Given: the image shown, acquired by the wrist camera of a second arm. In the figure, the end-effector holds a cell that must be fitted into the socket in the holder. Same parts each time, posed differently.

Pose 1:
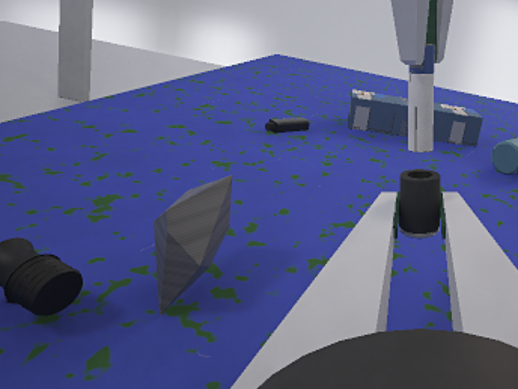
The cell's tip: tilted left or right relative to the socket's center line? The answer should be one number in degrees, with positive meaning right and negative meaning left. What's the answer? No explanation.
0
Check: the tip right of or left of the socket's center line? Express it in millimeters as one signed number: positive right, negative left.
0.0
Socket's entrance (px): [420, 174]
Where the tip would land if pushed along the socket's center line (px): [420, 174]

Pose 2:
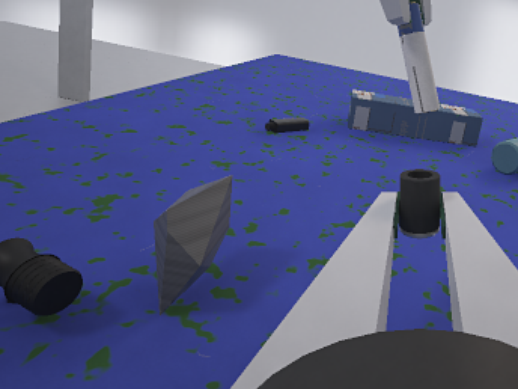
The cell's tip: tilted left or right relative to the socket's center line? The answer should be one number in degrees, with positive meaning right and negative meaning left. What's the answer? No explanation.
12
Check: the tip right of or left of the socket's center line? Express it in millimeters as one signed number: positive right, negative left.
2.9
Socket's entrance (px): [420, 174]
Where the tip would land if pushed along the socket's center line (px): [426, 175]

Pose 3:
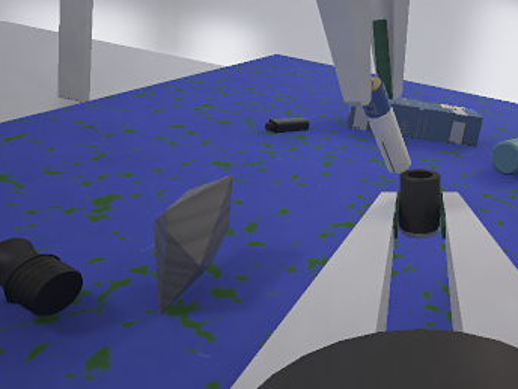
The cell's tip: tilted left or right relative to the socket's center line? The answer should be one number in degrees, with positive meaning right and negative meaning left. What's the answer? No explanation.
14
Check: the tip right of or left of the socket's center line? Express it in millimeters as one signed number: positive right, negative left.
-8.9
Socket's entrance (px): [420, 174]
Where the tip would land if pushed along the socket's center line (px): [399, 171]

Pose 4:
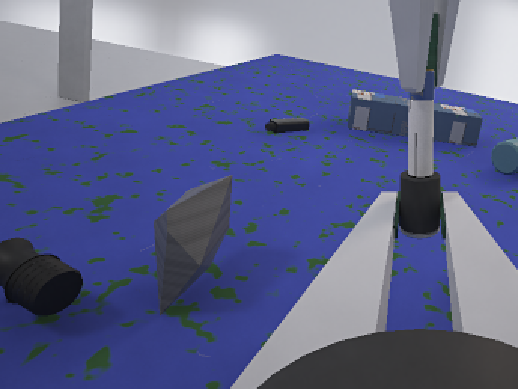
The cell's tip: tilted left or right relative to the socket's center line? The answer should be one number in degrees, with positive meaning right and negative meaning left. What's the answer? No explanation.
0
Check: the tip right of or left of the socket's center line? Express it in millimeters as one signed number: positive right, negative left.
0.0
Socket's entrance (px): [420, 174]
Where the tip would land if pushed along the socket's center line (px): [420, 174]

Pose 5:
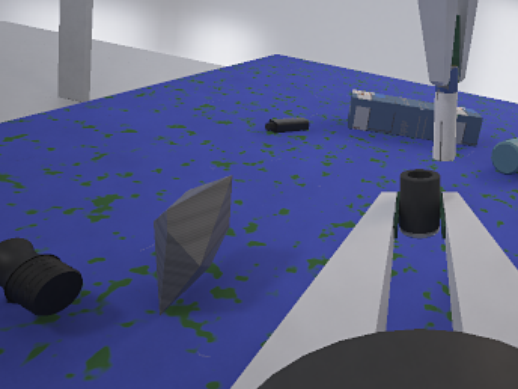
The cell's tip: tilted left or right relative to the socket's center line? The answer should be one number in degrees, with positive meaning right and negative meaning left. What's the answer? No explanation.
-1
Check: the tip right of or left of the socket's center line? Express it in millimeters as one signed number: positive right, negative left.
10.6
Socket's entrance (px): [420, 174]
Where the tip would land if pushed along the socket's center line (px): [443, 160]

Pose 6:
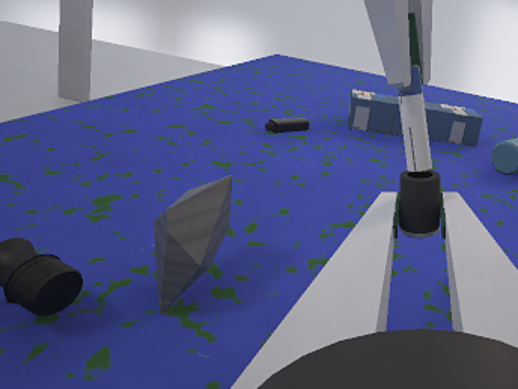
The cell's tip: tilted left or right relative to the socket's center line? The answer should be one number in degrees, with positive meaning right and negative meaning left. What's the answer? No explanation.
8
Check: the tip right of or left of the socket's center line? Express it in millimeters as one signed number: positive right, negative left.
-0.1
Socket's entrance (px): [420, 174]
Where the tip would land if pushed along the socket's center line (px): [419, 172]

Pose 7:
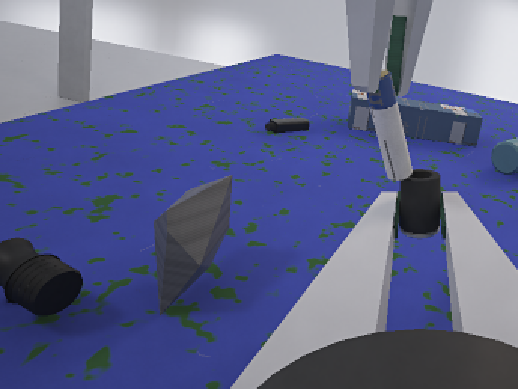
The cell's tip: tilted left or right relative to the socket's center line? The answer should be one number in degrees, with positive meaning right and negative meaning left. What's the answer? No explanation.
11
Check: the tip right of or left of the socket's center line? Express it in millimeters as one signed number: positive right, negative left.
-8.3
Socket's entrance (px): [420, 174]
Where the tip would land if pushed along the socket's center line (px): [400, 178]

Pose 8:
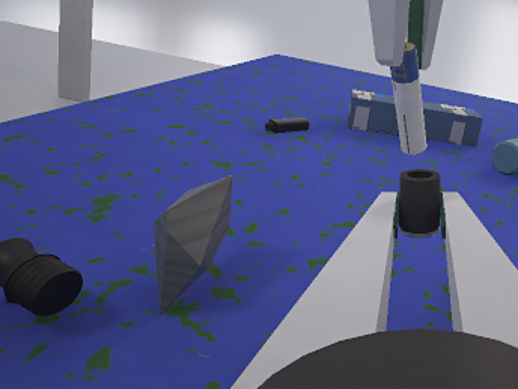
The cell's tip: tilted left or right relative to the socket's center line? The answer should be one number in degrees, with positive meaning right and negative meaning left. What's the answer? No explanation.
6
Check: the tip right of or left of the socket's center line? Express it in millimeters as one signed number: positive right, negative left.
-2.6
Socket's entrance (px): [420, 174]
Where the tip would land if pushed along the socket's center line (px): [413, 176]
